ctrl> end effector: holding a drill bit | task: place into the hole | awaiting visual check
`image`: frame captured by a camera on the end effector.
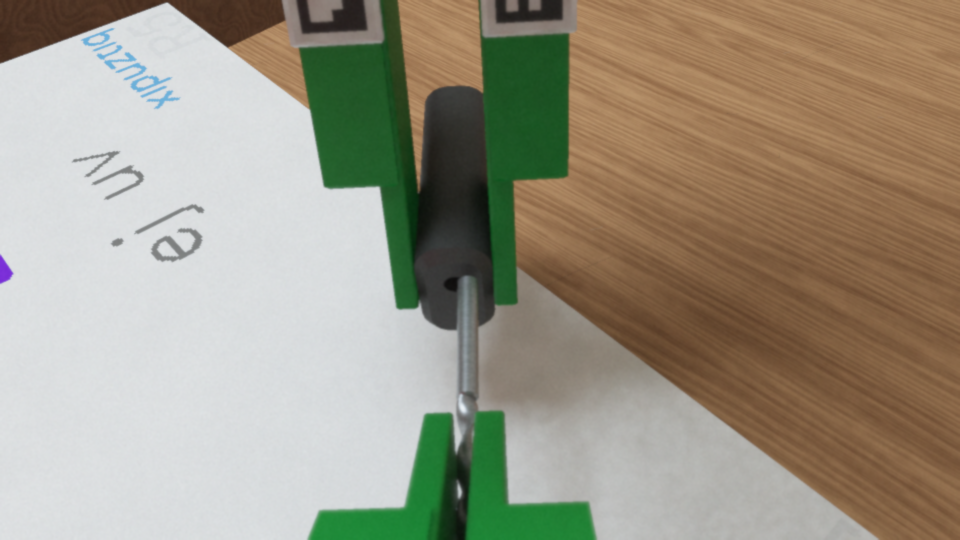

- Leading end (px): (467, 281)
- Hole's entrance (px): (455, 284)
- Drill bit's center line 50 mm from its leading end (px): (467, 502)
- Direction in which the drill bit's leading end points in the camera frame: [-0.01, -0.75, 0.66]
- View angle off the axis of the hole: 50°
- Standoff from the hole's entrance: 1.4 mm
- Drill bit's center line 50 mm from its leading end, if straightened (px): (467, 503)
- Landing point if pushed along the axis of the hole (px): (467, 275)
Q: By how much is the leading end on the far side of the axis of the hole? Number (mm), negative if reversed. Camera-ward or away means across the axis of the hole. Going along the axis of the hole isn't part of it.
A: -2.9
